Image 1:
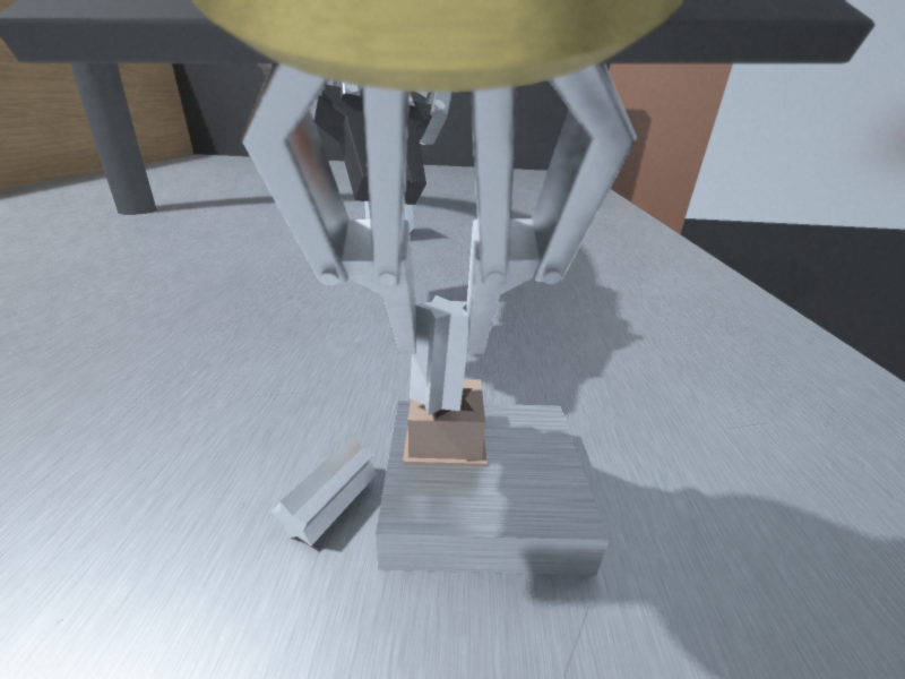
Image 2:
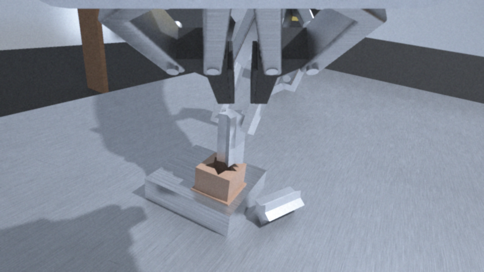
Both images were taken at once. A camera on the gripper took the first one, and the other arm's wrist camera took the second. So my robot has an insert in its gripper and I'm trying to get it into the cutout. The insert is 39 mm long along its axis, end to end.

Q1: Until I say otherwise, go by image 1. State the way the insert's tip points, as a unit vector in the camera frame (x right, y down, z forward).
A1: [-0.08, 0.88, 0.47]

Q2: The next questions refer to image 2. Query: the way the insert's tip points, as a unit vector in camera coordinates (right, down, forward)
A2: [-0.07, 0.89, 0.45]

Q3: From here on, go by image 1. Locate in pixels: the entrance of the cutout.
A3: x=447, y=398

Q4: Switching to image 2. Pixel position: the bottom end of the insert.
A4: x=230, y=159

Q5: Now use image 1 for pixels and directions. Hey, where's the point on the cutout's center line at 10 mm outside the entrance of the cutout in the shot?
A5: x=447, y=377

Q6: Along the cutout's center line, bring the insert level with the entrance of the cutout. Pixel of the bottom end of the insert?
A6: x=436, y=407

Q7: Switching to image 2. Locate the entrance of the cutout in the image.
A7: x=221, y=165

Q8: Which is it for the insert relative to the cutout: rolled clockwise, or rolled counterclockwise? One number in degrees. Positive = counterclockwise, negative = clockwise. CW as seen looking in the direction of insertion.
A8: +1

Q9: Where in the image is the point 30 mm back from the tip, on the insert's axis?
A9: x=232, y=124

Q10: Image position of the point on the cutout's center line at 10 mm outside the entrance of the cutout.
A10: x=223, y=154

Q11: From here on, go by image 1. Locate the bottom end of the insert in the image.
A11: x=437, y=399

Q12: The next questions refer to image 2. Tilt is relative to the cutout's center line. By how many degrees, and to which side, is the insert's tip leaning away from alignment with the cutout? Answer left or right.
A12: 3 degrees, right

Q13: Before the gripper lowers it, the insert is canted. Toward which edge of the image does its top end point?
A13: Left

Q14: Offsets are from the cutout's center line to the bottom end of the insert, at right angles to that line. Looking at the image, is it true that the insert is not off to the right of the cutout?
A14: No

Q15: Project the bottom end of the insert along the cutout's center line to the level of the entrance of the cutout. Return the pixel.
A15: x=230, y=163

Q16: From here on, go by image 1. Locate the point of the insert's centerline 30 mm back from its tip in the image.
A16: x=443, y=330

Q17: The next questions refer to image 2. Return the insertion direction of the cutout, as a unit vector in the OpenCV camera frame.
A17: [-0.12, 0.89, 0.45]

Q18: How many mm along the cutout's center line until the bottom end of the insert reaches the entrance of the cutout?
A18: 4 mm

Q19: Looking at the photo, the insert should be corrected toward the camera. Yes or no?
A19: Yes

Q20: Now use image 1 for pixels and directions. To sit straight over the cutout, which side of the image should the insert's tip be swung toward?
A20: Right

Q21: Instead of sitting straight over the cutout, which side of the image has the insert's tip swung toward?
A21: Left
